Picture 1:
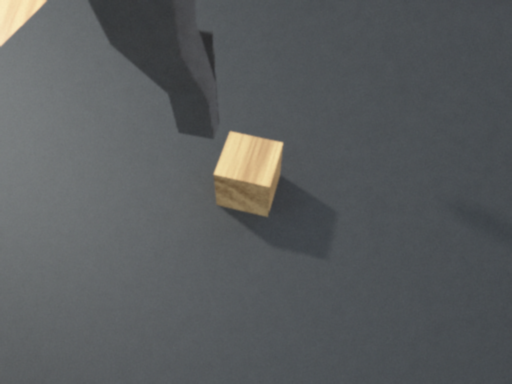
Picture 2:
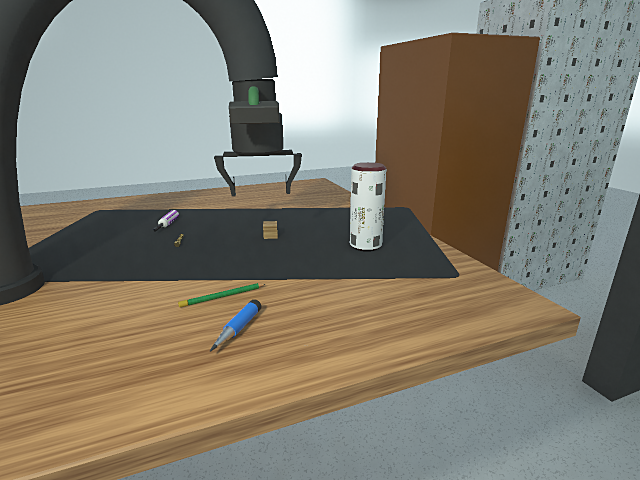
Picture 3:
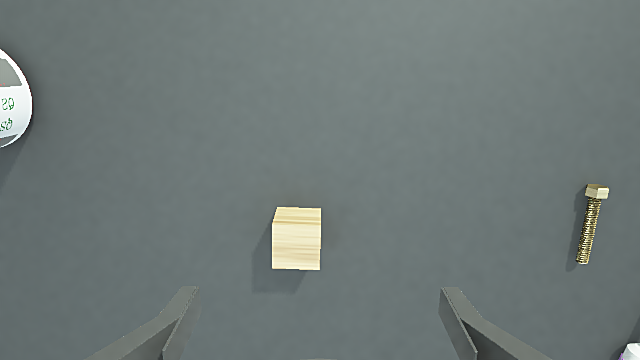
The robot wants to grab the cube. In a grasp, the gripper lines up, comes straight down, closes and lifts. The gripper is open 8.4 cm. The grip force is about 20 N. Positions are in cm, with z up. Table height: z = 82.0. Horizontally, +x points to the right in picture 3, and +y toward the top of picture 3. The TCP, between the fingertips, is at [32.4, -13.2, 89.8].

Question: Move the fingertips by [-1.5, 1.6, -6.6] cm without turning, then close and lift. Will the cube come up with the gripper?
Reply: No

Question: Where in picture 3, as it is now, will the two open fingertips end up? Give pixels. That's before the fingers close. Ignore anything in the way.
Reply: [206, 195] and [375, 196]

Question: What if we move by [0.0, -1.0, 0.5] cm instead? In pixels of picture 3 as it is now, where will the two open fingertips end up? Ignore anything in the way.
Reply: [199, 331] and [440, 332]

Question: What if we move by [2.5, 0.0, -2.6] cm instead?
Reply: [278, 263] and [481, 263]

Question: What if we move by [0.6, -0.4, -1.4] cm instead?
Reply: [228, 288] and [444, 289]

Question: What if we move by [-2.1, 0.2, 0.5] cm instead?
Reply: [133, 302] and [381, 303]

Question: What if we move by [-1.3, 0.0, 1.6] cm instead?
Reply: [145, 329] and [413, 330]

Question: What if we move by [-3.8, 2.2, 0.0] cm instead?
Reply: [81, 242] and [331, 243]
